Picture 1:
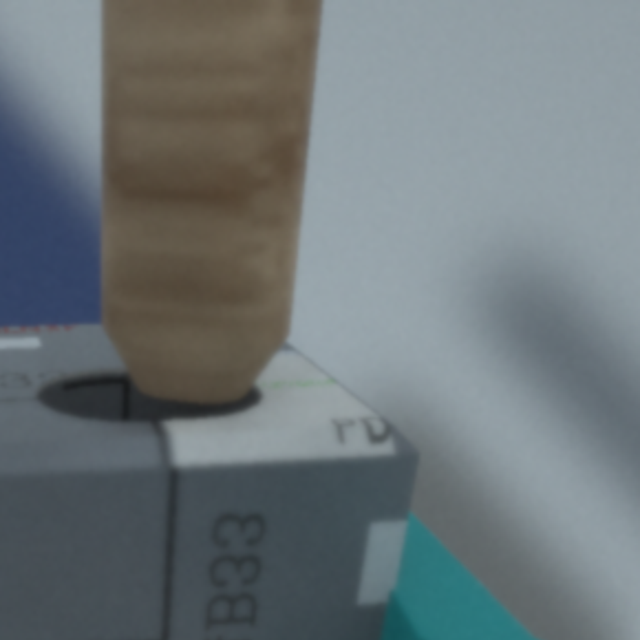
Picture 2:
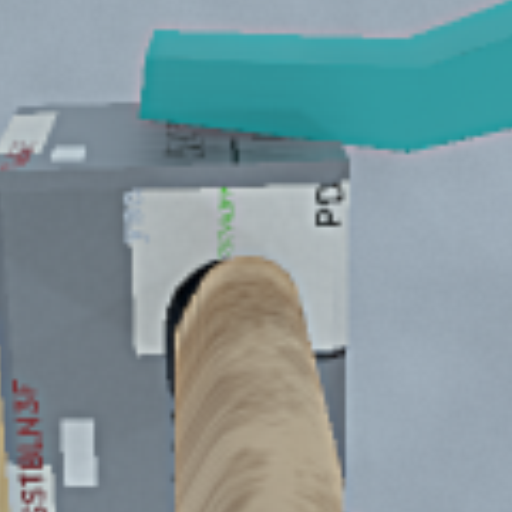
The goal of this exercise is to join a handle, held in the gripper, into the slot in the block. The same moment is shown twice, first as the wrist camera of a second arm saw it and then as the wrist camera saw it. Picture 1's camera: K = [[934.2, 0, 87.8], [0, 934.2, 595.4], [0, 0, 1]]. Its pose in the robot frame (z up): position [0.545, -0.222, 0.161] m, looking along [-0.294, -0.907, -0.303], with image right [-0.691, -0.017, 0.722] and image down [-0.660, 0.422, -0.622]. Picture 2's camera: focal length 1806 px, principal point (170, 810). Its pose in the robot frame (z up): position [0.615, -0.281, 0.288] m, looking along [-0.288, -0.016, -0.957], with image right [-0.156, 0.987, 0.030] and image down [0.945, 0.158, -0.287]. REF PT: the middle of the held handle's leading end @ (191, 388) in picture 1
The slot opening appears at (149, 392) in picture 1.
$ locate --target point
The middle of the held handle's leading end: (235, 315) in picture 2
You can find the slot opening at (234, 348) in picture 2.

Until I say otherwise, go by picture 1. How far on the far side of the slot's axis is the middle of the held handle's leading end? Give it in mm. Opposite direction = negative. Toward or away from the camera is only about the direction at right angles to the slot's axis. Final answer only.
0.5

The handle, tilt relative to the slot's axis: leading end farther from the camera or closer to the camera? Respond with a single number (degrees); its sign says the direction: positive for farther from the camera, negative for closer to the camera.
0.7

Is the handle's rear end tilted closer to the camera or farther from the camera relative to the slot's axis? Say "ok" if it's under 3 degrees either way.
ok

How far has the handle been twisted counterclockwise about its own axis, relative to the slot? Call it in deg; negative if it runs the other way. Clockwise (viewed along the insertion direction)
-30.1

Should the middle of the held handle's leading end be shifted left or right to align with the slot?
Left

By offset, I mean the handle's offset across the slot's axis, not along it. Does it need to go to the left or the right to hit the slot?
left
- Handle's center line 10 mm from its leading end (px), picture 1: (199, 227)
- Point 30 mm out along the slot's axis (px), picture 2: (242, 463)
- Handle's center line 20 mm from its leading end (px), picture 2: (243, 386)
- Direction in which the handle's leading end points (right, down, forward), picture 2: [0.00, -0.50, 0.86]
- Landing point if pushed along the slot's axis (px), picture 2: (235, 314)
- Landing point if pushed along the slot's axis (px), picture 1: (191, 391)
